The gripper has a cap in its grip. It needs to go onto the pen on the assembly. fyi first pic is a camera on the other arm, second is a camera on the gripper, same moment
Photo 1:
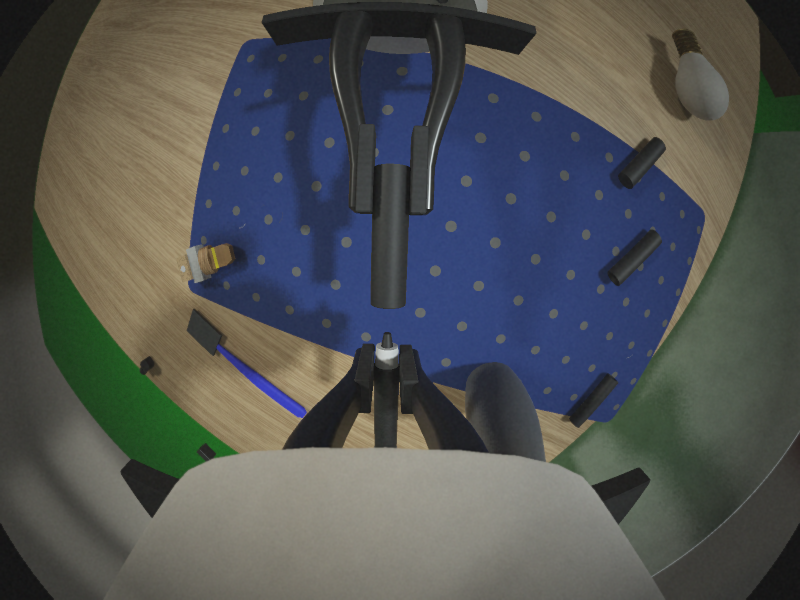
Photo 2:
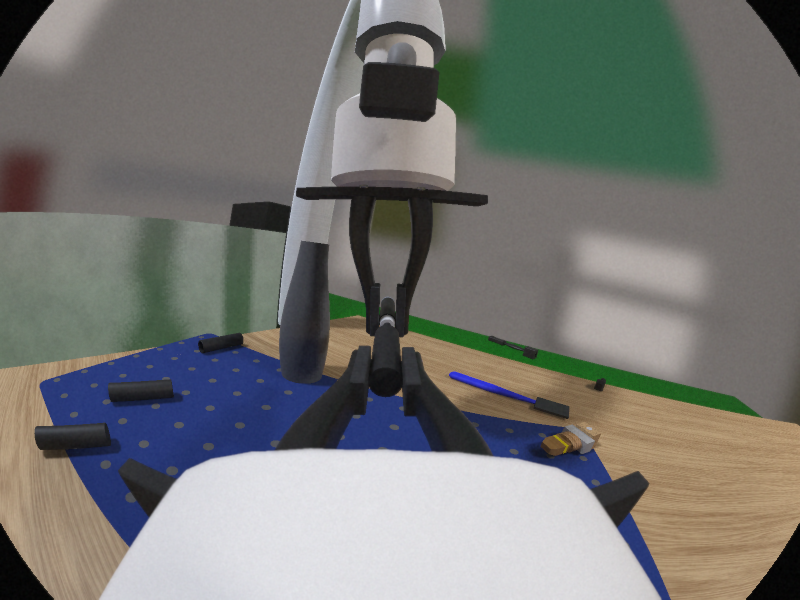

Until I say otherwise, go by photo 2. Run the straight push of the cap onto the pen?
Yes. It's lined up and straight, so guide it straight on.
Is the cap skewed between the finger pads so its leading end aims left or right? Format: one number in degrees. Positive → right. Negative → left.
0
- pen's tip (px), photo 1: (387, 333)
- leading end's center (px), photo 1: (388, 304)
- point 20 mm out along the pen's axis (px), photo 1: (388, 286)
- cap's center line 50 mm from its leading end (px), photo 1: (391, 179)
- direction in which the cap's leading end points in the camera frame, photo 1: [-0.03, 0.97, 0.24]
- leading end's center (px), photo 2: (386, 336)
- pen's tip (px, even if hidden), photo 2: (387, 329)
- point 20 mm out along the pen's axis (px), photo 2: (386, 340)
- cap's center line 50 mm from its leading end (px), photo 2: (385, 377)
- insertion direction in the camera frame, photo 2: [-0.03, -0.23, 0.97]
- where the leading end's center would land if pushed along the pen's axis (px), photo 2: (387, 329)
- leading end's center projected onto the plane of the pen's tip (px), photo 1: (387, 333)
